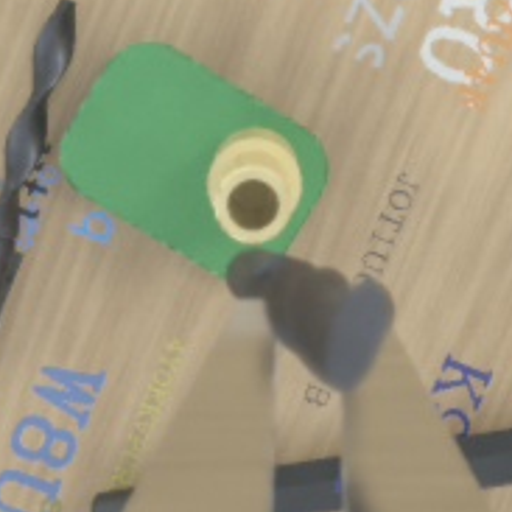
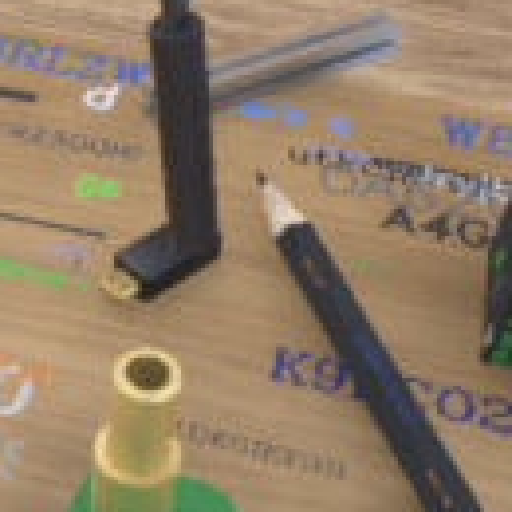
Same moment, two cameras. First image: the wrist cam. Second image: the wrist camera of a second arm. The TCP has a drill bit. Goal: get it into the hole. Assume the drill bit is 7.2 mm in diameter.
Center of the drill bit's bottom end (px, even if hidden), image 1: [253, 275]
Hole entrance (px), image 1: [253, 205]
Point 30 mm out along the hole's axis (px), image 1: [250, 242]
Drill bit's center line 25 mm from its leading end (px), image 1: [271, 286]
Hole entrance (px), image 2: [148, 373]
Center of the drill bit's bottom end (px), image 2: [194, 244]
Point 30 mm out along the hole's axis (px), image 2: [165, 242]
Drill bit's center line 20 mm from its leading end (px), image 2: [185, 132]
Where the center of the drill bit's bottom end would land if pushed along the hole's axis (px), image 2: [174, 370]
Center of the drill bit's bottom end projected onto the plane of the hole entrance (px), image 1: [255, 234]
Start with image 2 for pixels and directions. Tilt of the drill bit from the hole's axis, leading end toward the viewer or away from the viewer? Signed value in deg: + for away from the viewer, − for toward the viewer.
-2
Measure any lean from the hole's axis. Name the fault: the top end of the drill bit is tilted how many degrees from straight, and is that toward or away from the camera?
2 degrees away from the camera
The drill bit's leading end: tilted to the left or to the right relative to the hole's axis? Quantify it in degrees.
Right, 11°
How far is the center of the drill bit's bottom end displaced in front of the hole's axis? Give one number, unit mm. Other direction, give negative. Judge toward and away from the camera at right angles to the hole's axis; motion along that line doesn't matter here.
-1.6
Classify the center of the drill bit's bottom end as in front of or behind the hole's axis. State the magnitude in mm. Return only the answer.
Behind, 1.6 mm
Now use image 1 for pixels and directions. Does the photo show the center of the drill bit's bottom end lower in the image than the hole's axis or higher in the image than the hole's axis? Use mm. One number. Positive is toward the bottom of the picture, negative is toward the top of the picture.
4.5
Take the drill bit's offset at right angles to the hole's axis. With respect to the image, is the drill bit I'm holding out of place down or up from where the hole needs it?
down
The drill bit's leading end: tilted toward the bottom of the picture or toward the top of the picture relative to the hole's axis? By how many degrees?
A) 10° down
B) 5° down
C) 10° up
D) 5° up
A
